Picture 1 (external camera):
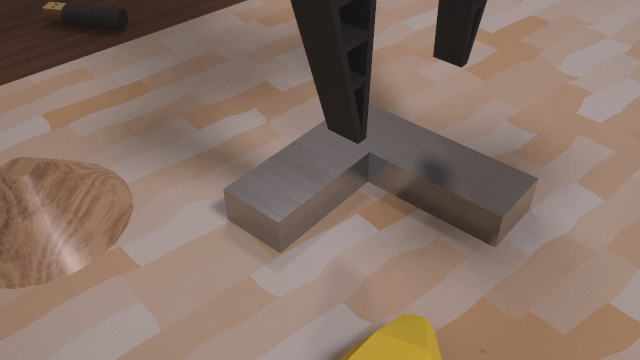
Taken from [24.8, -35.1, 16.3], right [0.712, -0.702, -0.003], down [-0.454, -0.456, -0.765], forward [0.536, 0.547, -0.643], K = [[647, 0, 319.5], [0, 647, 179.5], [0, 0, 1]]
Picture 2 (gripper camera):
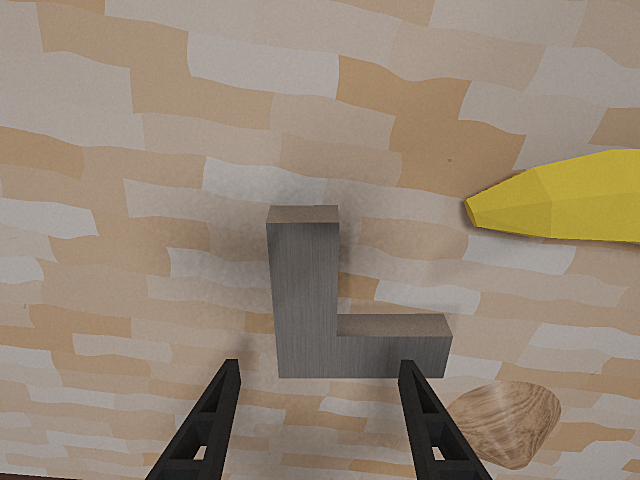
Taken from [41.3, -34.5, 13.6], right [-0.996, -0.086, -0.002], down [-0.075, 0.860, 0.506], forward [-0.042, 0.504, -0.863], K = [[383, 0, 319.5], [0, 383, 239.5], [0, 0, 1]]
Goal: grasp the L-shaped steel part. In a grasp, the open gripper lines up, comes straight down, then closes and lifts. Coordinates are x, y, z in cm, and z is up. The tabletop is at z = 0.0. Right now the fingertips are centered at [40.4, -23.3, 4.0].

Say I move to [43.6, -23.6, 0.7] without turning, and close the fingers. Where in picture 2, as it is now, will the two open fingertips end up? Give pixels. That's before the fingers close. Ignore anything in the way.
[179, 301] and [314, 302]

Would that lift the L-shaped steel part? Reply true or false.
false

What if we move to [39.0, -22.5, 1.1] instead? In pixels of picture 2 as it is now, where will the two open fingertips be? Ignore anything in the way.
[284, 333] and [416, 333]

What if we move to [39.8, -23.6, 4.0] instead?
[256, 367] and [416, 368]

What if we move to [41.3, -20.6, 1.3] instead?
[232, 364] and [358, 364]

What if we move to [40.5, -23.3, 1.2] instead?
[247, 320] and [383, 320]

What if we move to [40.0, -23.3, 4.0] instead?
[250, 371] and [409, 372]

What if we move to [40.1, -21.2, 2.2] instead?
[254, 371] and [388, 372]

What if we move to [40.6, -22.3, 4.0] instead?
[235, 389] and [389, 390]
